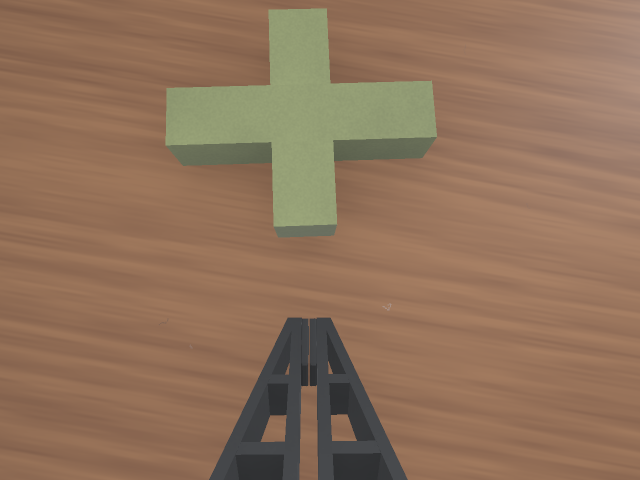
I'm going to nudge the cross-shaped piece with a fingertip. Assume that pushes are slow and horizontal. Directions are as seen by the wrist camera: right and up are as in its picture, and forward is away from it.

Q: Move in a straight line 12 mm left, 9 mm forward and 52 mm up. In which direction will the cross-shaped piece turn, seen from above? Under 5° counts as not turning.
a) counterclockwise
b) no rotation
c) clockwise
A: c
